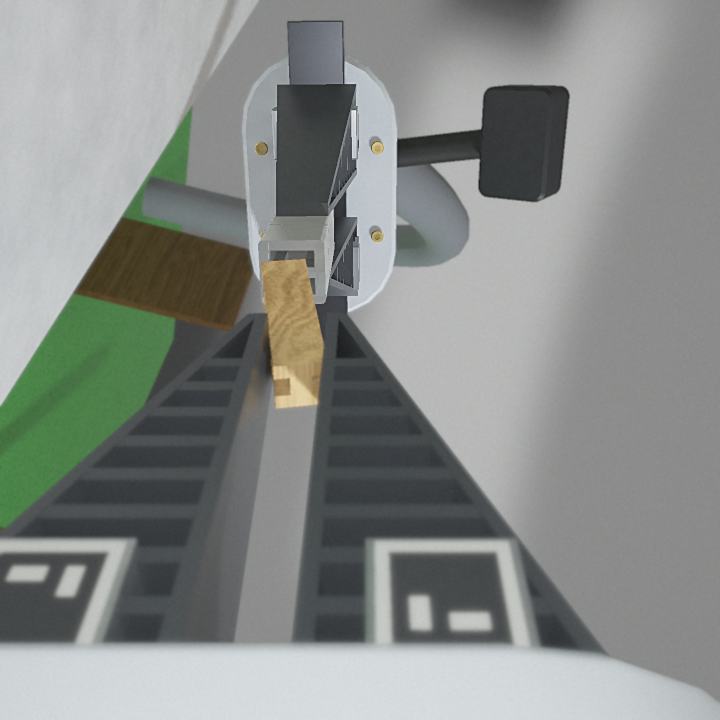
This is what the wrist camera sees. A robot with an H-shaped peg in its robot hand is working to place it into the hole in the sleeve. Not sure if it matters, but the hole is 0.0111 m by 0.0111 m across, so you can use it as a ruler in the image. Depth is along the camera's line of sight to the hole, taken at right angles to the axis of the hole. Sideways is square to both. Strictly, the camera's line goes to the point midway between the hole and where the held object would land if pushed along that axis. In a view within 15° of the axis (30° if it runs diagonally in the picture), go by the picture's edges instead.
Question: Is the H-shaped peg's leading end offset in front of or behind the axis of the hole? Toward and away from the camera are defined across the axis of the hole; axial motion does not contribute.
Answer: In front
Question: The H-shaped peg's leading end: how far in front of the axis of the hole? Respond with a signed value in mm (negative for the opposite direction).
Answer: 3
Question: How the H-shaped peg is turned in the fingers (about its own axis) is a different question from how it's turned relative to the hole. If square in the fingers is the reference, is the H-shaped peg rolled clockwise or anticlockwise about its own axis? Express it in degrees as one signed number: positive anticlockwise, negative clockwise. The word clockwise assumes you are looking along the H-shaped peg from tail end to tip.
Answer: -1
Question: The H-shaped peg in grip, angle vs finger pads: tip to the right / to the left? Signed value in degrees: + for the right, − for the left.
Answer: -10
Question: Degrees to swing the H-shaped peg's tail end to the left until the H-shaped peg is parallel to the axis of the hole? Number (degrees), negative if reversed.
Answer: 15
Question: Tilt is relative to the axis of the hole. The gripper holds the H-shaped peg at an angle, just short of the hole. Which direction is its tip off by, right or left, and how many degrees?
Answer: Left, 15 degrees
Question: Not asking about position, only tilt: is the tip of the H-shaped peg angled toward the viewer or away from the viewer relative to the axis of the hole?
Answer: Toward
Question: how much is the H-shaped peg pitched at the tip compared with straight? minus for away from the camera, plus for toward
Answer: +10°
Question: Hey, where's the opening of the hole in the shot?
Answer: (292, 272)
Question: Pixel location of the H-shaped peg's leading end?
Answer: (284, 279)
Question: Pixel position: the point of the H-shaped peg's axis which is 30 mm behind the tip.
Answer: (297, 359)
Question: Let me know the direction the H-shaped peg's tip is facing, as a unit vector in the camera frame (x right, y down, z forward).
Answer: [-0.16, -0.60, 0.79]
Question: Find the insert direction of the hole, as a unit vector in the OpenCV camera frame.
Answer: [0.01, -0.38, 0.93]
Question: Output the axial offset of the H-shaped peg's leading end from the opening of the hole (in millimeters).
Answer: 17 mm
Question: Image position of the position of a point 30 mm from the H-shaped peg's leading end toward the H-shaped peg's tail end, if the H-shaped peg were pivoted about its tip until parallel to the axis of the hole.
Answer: (267, 324)
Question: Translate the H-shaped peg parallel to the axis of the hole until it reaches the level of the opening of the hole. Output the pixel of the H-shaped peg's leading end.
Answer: (291, 259)
